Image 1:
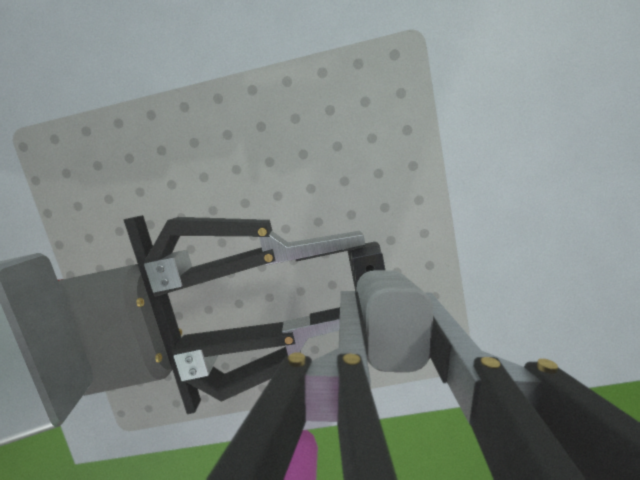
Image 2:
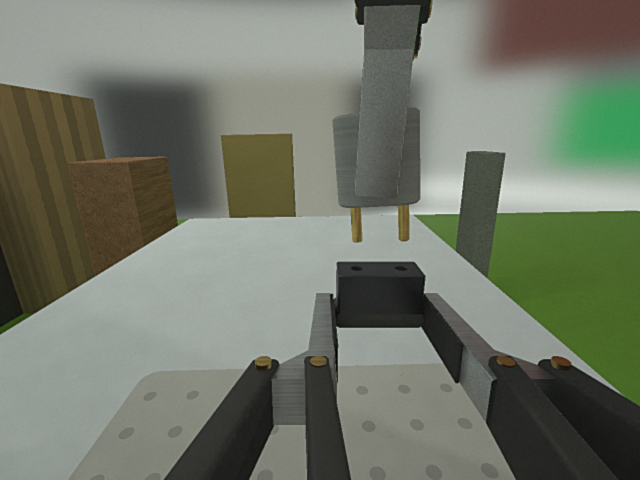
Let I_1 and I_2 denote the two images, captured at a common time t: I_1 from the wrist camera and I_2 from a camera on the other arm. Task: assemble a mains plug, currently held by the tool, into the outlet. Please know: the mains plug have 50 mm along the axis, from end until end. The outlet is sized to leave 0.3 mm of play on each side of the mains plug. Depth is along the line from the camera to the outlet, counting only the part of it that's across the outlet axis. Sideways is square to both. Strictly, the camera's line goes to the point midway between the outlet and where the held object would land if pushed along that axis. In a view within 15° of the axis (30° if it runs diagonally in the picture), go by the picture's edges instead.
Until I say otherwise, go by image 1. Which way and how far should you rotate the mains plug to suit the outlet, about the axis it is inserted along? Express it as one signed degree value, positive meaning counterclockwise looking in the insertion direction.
+12°

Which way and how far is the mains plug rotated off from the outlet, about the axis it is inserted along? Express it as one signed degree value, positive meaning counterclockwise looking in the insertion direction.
-12°

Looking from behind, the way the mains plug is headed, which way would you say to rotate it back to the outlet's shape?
Counterclockwise.

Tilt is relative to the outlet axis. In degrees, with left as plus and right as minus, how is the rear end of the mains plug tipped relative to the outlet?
-3°

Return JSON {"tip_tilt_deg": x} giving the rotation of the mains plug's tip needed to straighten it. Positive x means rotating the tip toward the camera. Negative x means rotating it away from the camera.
{"tip_tilt_deg": 5}

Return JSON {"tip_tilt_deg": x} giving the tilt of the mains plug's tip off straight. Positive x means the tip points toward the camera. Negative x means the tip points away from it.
{"tip_tilt_deg": -5}
